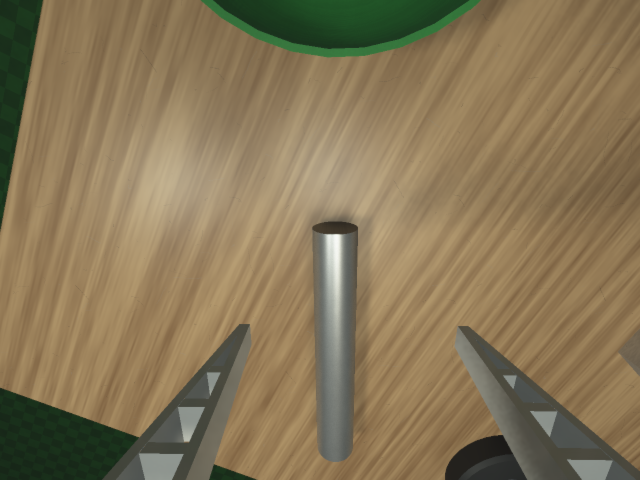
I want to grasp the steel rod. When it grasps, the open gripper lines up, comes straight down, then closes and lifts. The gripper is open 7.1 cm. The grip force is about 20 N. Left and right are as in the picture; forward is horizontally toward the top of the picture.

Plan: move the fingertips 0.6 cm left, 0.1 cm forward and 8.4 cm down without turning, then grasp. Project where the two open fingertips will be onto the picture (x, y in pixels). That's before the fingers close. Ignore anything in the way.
[271, 247] and [393, 248]

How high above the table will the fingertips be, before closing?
2.8 cm

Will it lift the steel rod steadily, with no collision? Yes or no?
No
